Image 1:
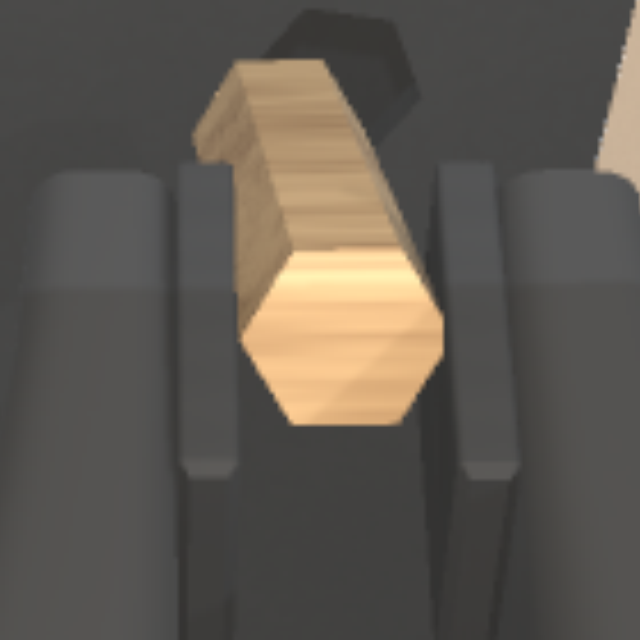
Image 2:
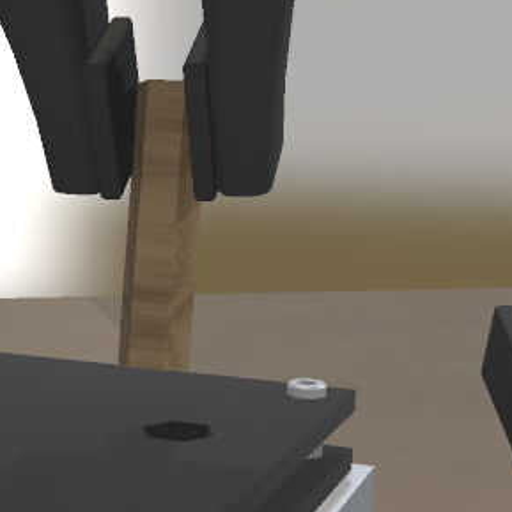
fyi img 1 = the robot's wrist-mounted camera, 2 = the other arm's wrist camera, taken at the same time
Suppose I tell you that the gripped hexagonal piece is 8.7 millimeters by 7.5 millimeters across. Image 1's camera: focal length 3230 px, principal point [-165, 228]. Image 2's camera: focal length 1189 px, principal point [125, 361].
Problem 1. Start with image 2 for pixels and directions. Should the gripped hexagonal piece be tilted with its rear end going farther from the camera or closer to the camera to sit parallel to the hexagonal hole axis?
closer
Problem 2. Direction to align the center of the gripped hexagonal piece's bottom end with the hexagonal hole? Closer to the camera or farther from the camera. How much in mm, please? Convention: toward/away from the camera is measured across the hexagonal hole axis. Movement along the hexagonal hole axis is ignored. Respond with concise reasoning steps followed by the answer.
Image 2: tip at [152, 366], hexagonal hole at [178, 431]
Image 1: tip at [278, 132], hexagonal hole at [334, 85]
Let g be the gap along the axis, d the offset away from image 2's camera, and s the offset to the right in image 2
s ≈ -3.2 mm
In image 2 it looks 7.7 mm out along the axis: 0.96 g + 0.27 d = 7.7
In image 1 it looks 1.8 mm out along the axis: 0.37 g - 0.93 d - 0.02 s = 1.8
Solving: g = 7.7 mm, d = 1.2 mm
Answer: 1.2 mm closer
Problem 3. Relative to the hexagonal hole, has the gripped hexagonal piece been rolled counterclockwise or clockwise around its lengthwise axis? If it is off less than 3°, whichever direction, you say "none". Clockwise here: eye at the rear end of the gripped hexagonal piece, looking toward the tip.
counterclockwise
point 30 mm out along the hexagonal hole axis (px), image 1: [379, 327]
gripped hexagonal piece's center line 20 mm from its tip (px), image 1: [315, 244]
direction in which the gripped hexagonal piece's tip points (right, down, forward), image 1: [0.05, -0.28, 0.96]
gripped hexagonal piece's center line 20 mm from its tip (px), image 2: [165, 199]
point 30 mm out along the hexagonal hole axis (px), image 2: [183, 180]
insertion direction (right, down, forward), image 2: [-0.01, 0.98, 0.21]
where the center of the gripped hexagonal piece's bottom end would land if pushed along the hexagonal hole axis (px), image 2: [151, 428]
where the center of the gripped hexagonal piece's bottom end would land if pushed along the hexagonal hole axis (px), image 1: [271, 78]
